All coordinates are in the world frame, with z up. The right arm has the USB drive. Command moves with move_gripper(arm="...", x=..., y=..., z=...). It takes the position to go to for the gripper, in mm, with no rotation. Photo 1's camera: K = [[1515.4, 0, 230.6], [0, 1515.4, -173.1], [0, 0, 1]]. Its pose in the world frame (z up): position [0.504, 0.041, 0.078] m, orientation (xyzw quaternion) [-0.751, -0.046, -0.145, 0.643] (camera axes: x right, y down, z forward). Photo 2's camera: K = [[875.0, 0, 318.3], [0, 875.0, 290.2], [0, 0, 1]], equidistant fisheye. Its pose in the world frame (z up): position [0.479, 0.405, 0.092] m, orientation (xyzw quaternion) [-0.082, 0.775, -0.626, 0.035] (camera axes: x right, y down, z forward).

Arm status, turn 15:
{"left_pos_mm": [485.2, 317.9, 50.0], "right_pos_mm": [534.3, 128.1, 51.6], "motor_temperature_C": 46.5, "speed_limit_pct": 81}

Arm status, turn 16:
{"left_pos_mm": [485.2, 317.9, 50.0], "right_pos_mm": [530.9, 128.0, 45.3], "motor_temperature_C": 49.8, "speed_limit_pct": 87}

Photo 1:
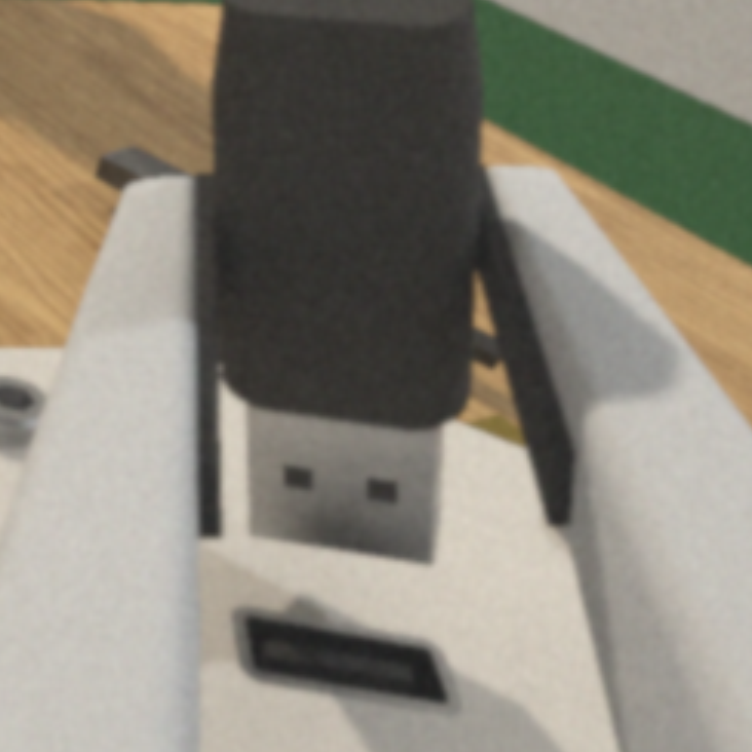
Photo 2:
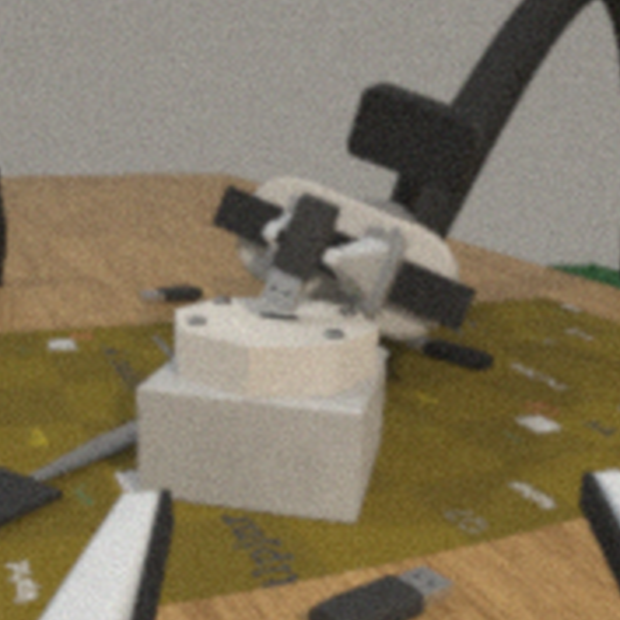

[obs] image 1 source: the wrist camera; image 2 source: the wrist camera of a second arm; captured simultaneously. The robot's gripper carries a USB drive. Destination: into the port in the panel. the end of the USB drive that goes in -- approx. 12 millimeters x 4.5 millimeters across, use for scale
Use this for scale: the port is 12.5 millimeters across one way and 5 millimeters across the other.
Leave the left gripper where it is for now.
move_gripper(arm="left", x=485.2, y=317.9, z=50.0)
